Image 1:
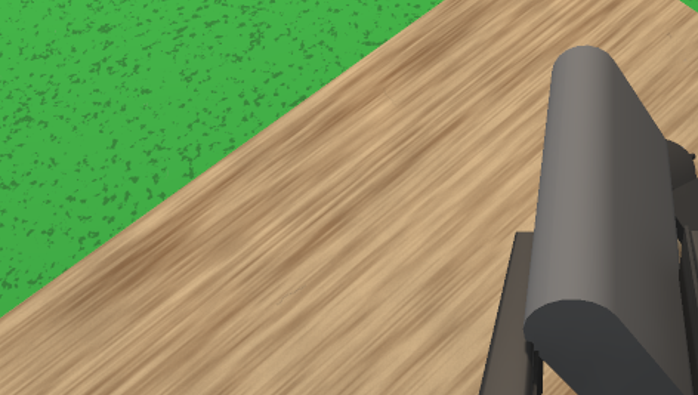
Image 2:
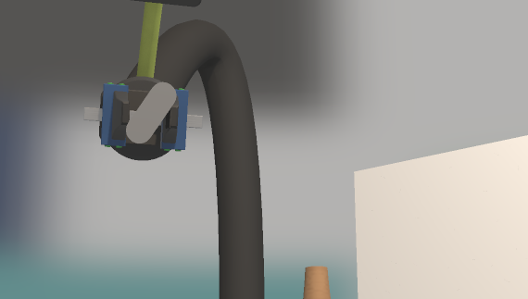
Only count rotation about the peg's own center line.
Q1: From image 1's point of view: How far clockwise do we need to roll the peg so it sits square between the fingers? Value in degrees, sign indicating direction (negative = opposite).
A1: 31
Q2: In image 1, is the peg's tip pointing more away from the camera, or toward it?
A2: Away
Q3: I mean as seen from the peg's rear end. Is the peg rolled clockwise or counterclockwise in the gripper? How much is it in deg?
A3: 31 degrees counterclockwise
